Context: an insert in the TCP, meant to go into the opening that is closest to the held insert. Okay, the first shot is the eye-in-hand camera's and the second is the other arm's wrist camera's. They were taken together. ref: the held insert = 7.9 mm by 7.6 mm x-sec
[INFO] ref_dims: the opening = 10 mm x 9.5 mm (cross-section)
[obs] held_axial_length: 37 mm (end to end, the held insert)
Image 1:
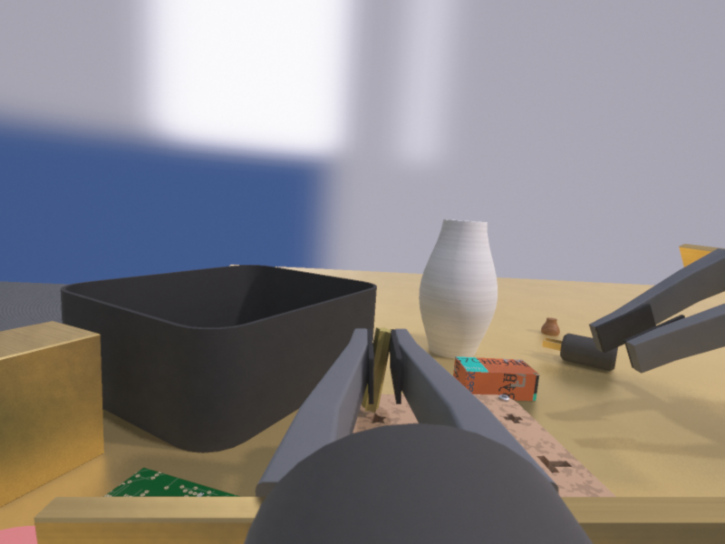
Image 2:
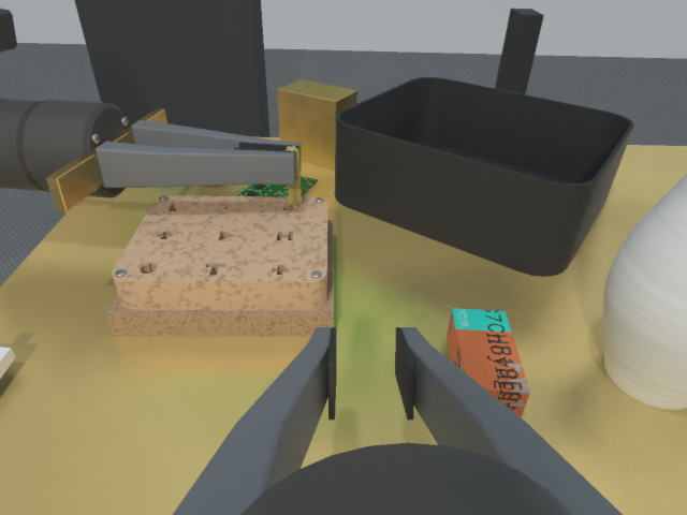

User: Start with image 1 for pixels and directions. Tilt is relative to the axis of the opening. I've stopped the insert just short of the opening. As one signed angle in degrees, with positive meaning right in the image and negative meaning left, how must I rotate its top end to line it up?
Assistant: -6°
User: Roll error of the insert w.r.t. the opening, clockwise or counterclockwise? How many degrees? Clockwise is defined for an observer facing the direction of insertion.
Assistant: clockwise, 7°
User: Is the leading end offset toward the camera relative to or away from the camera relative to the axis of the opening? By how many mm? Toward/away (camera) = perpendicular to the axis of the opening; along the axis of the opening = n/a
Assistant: away, 3.2 mm
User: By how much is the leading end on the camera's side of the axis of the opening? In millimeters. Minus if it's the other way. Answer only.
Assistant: -3.2
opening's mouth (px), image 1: [376, 418]
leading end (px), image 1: [369, 408]
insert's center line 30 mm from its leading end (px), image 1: [381, 345]
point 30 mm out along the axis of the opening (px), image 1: [381, 354]
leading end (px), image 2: [295, 201]
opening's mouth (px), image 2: [288, 208]
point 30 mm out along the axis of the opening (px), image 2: [286, 163]
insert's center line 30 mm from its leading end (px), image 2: [292, 160]
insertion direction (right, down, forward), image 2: [-0.02, 0.81, 0.58]
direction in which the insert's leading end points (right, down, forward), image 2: [-0.01, 0.75, 0.66]
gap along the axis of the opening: 2.9 mm
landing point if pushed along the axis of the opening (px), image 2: [295, 205]
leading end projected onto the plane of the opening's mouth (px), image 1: [369, 414]
